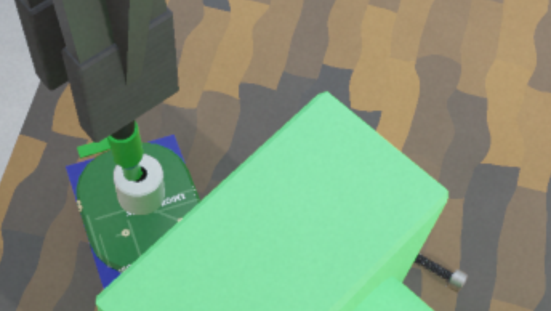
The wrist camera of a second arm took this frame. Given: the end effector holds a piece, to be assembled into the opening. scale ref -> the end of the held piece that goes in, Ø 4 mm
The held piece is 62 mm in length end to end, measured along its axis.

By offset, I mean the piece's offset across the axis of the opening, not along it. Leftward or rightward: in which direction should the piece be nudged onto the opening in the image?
Rightward

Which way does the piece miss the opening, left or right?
left

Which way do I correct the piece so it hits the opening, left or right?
right
